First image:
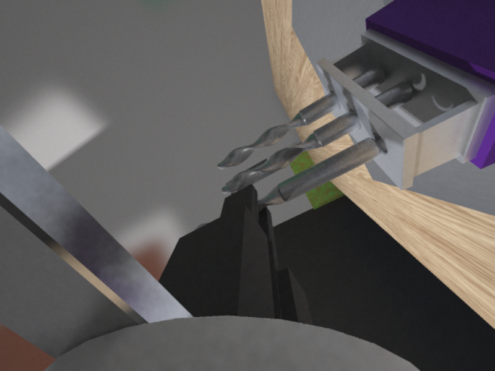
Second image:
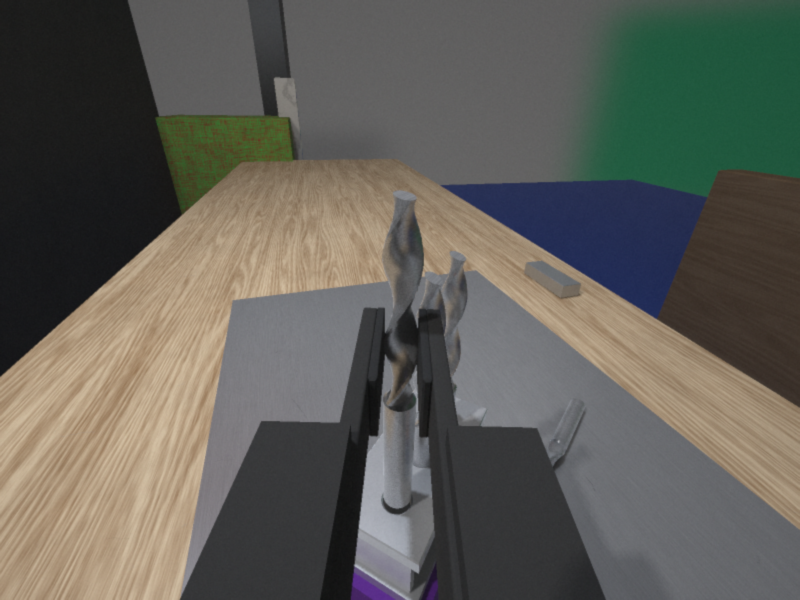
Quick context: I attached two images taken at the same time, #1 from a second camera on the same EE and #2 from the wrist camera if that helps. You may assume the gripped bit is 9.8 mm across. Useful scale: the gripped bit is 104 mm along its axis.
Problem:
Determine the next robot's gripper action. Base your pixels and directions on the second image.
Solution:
It's lined up and straight, so push it straight in.

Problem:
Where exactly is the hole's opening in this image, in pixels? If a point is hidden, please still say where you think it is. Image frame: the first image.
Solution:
(379, 143)

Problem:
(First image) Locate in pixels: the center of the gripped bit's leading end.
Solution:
(375, 145)

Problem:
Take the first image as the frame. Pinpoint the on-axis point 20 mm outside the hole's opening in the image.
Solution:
(336, 165)

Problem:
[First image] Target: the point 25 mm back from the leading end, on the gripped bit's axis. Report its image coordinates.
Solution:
(322, 172)

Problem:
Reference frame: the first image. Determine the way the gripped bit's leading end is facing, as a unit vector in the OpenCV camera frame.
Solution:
[0.86, -0.46, -0.22]

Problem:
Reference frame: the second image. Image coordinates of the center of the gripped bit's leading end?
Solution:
(397, 496)

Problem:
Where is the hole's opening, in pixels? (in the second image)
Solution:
(397, 499)

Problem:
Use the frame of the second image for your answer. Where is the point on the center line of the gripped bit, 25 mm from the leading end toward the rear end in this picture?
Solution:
(398, 447)

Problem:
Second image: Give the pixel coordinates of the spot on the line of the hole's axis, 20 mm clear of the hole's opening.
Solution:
(397, 461)

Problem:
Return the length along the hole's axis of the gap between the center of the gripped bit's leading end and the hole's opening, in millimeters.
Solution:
1.9

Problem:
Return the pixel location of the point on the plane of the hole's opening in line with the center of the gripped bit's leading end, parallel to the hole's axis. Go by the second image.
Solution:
(397, 499)

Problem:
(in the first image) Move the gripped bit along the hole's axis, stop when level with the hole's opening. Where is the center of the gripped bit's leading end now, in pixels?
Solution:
(379, 143)
